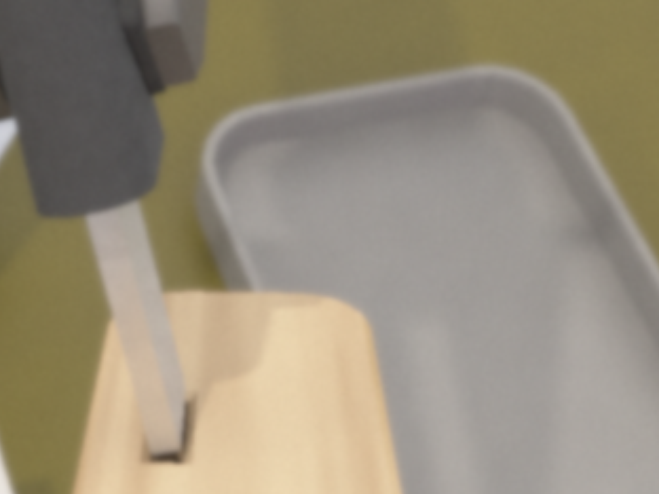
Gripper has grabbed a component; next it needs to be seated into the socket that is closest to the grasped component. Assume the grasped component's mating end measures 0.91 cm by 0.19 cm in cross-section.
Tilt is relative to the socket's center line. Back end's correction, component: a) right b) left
a
